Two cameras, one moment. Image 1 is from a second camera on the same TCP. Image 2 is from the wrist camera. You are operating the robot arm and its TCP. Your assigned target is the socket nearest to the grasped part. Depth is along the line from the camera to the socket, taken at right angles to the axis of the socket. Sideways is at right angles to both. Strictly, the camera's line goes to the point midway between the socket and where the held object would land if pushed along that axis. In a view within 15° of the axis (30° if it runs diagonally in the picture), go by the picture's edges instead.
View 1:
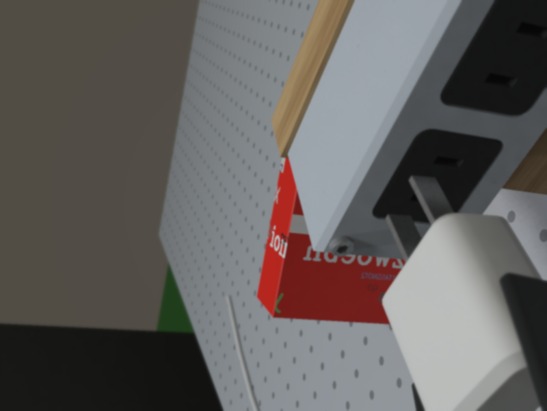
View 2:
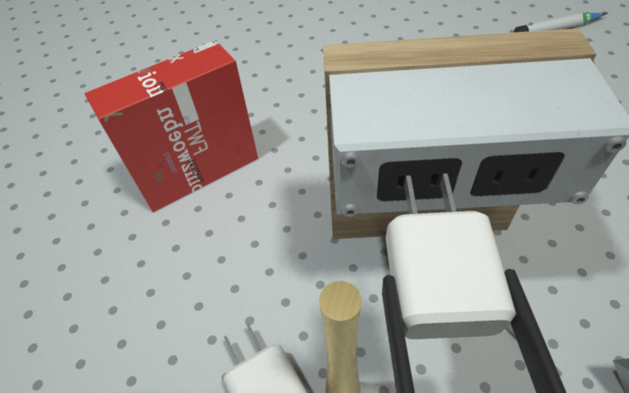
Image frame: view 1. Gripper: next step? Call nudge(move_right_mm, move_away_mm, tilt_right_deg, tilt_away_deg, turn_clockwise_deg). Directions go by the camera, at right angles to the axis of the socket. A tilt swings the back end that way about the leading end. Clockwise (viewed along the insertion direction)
nudge(7.3, 7.2, -3, -3, 0)
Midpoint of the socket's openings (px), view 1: (436, 180)
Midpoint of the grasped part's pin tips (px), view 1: (409, 197)
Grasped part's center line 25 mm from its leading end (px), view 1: (451, 282)
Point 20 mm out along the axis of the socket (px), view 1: (464, 241)
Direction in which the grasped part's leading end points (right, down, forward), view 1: [-0.22, -0.72, 0.66]
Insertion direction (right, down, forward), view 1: [-0.16, -0.71, 0.68]
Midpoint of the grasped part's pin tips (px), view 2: (425, 179)
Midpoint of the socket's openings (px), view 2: (417, 181)
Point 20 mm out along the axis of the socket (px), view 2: (426, 224)
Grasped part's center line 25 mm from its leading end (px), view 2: (438, 242)
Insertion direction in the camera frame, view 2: [-0.03, -0.79, 0.61]
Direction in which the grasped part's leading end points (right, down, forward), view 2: [-0.03, -0.83, 0.56]
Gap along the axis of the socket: 7.6 mm
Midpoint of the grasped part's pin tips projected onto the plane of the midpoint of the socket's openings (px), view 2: (421, 163)
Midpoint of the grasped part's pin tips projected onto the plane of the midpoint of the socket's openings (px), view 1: (399, 175)
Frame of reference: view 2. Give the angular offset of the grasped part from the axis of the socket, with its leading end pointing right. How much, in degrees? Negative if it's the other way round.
1.1
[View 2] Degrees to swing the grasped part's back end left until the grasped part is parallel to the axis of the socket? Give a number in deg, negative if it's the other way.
-1.1
